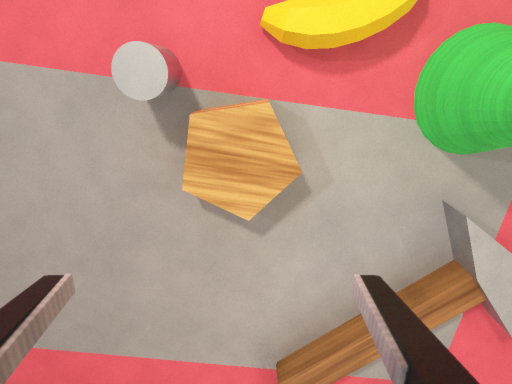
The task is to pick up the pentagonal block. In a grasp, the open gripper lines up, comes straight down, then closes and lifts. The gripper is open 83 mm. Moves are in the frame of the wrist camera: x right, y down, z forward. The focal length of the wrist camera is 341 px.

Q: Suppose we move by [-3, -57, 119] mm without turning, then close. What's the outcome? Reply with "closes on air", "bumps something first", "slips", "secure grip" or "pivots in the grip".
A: secure grip

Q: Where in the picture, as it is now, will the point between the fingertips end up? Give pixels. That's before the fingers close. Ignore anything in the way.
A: [232, 145]

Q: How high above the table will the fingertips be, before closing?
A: 15 mm

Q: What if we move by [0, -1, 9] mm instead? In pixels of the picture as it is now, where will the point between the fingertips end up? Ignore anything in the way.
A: [217, 272]

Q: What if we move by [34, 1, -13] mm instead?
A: [337, 298]

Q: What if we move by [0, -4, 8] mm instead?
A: [217, 263]

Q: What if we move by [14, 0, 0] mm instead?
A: [260, 282]

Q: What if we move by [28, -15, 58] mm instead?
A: [290, 217]

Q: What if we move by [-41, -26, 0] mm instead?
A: [78, 197]
